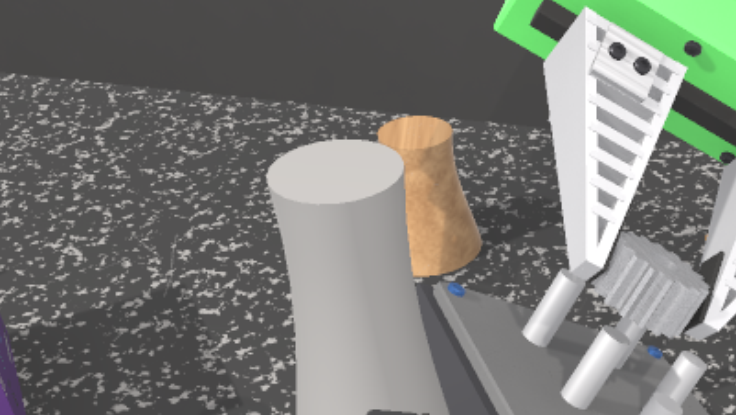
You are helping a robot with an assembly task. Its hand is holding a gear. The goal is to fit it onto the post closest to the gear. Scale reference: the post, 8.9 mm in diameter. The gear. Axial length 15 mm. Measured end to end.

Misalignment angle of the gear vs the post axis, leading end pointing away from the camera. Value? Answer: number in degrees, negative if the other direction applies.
0

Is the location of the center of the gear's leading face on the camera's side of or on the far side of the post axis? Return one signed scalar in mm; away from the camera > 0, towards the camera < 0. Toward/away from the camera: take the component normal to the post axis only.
0.1

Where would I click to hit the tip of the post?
(616, 335)

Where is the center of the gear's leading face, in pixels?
(635, 306)

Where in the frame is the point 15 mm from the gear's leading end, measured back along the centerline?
(664, 261)

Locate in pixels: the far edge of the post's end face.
(619, 330)

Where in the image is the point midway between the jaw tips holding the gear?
(644, 301)

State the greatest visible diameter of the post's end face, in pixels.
32 px

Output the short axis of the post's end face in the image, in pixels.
10 px

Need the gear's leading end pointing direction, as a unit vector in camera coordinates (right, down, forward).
[-0.50, 0.79, 0.35]

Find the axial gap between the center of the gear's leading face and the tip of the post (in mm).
9.9 mm

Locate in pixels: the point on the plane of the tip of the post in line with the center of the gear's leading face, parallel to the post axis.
(616, 334)

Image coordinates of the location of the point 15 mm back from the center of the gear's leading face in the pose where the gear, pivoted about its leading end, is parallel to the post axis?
(664, 261)

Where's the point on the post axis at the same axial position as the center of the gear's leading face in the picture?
(635, 306)
